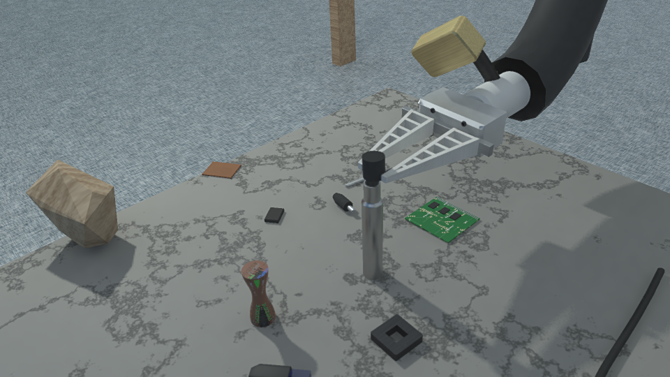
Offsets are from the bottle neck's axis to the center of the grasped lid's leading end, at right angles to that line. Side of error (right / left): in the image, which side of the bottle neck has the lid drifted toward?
Right
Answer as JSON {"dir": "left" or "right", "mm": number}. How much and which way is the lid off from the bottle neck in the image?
{"dir": "right", "mm": 2}
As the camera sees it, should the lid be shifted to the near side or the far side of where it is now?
the far side
